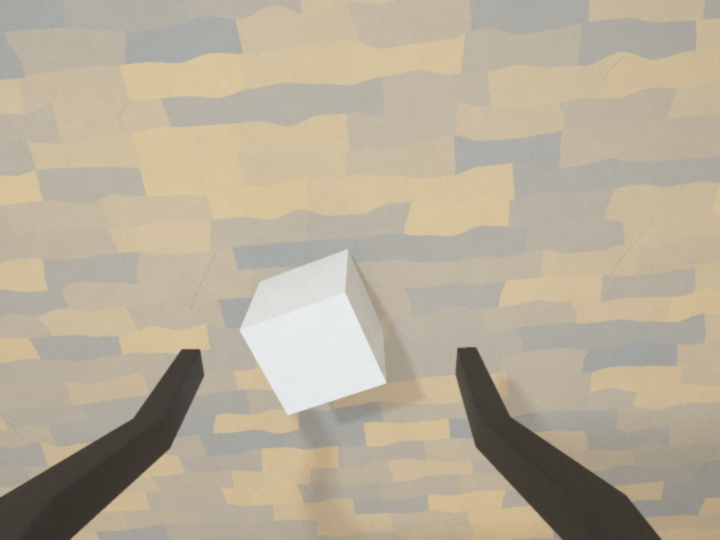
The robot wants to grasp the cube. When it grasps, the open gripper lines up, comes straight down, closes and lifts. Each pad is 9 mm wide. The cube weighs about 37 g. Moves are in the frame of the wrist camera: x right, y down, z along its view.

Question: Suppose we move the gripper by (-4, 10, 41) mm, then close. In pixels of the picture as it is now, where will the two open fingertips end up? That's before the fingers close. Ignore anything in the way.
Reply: (224, 370) and (423, 369)

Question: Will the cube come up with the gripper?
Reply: No.
